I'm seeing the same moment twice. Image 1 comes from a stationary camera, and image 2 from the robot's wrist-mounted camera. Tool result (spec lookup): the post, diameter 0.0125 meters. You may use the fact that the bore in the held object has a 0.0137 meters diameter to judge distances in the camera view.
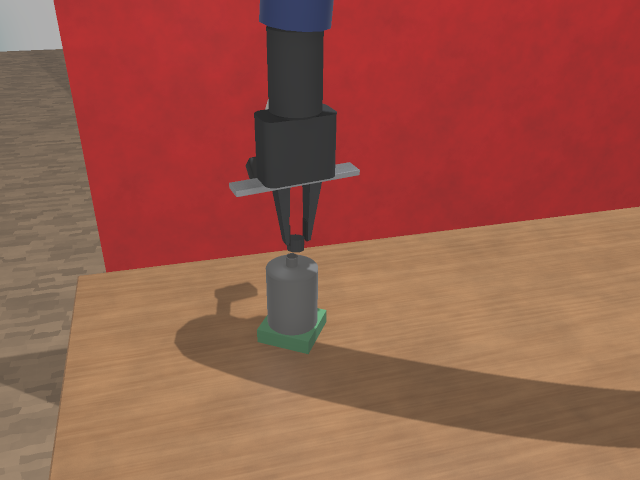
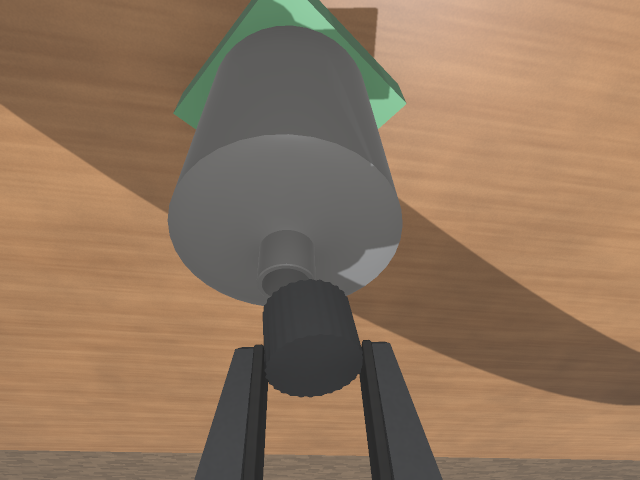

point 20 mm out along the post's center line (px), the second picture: (284, 373)

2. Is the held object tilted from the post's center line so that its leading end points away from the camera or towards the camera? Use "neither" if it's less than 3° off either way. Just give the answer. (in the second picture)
away

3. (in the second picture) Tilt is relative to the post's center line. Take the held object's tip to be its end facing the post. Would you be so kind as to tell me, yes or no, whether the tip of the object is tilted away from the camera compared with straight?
Yes
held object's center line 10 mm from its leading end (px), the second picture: (312, 352)
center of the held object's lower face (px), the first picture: (295, 249)
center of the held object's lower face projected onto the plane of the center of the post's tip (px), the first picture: (295, 255)
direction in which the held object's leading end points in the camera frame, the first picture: [-0.05, 0.93, 0.36]
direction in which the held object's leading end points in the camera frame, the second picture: [-0.14, -0.59, 0.80]
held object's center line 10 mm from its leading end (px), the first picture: (295, 240)
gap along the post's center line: 7 mm
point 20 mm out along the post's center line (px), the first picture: (291, 239)
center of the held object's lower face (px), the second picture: (306, 311)

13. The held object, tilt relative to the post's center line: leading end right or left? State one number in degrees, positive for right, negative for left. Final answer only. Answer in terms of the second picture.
-5.3
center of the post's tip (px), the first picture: (291, 256)
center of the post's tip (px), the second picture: (286, 284)
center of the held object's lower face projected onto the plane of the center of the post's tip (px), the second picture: (305, 284)
